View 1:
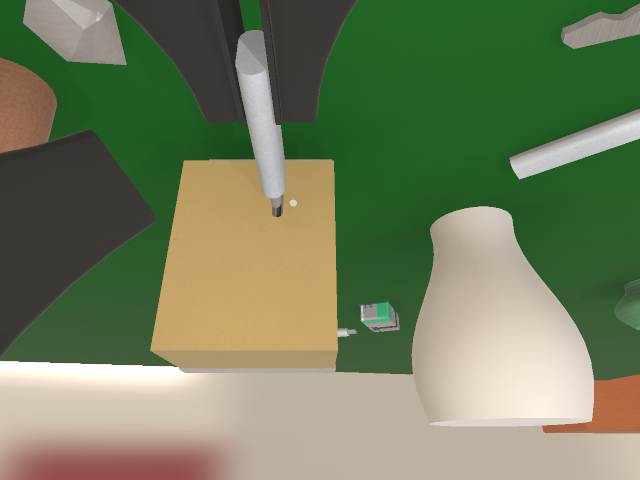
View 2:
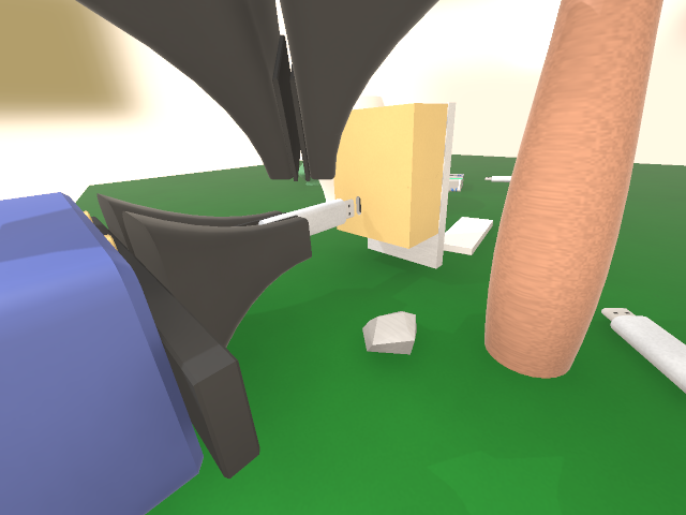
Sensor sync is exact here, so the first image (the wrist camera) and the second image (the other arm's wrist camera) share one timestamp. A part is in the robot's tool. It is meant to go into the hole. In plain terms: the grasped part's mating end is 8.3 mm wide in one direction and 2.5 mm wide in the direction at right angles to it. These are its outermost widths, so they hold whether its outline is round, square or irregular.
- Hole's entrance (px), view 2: x=358, y=205
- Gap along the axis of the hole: 4.1 mm
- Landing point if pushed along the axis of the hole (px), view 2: x=358, y=206
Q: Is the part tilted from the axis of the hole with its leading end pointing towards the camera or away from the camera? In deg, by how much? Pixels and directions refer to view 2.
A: 0.0°
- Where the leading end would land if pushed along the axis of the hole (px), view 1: x=277, y=202
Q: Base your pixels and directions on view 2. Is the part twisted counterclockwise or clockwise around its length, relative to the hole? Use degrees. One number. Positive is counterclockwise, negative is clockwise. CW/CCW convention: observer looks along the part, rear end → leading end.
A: 0.0
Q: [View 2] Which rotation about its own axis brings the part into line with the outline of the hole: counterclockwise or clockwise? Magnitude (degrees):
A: 0.0°
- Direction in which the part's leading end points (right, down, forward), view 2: [0.71, -0.32, 0.63]
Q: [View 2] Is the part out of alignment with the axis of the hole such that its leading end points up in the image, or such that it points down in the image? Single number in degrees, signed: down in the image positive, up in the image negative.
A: -0.1
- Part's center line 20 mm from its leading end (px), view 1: x=269, y=148
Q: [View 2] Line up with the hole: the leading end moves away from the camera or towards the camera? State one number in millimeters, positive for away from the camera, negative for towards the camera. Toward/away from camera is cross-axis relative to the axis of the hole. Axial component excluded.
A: -0.1
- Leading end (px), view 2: x=352, y=207
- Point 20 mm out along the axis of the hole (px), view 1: x=270, y=160
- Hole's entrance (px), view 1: x=277, y=203
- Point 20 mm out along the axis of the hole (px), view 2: x=326, y=215
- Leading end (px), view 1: x=276, y=195
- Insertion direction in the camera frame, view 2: [0.71, -0.32, 0.63]
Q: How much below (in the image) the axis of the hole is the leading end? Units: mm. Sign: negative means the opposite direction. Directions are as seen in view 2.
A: +0.2
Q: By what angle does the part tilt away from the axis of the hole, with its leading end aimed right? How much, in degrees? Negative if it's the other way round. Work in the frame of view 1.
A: 0.0
